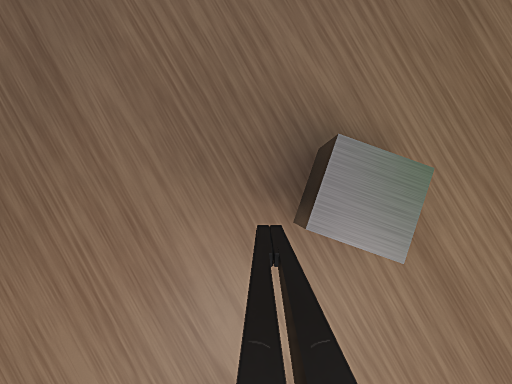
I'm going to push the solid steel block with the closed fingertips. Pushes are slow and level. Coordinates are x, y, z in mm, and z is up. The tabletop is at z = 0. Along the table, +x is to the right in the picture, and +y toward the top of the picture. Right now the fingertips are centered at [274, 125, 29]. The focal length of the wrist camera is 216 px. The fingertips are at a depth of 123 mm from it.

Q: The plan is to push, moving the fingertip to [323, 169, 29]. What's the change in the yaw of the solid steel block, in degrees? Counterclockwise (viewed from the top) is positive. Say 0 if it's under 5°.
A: -18

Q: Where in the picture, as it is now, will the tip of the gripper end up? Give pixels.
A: [353, 155]

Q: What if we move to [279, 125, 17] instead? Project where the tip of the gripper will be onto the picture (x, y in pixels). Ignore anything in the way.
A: [275, 227]

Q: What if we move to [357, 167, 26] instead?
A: [406, 159]

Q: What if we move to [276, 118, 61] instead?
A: [279, 258]
